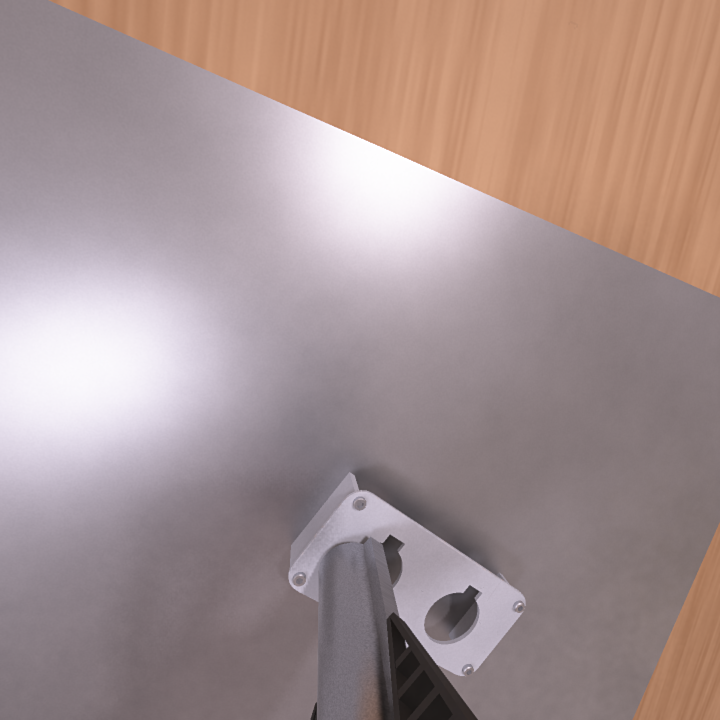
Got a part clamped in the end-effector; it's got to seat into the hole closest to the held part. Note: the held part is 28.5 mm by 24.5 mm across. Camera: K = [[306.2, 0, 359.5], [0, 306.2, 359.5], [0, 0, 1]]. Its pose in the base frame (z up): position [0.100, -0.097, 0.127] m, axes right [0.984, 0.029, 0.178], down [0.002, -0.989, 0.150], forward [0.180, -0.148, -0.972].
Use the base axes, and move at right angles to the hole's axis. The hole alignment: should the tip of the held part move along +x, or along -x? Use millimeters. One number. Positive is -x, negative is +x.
-10
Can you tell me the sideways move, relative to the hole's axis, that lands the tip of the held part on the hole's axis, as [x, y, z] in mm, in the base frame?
[9.7, -4.9, 0.0]
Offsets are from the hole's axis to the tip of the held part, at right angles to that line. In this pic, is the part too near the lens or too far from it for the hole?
Too near
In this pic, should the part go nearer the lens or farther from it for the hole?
Farther
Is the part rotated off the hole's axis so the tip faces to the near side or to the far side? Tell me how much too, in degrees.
4 degrees to the near side
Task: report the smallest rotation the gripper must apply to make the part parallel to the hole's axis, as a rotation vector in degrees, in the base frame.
[-5, 3, 0]
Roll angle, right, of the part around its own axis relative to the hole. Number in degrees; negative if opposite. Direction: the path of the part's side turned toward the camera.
2
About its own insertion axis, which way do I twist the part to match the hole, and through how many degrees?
Counterclockwise, through 2 degrees.
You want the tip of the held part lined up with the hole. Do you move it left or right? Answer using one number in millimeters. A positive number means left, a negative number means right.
-8
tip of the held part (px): (349, 568)
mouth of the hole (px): (371, 571)
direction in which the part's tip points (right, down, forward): [-0.12, -0.23, 0.97]
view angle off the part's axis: 48 degrees
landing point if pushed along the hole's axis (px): (348, 563)
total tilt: 6 degrees
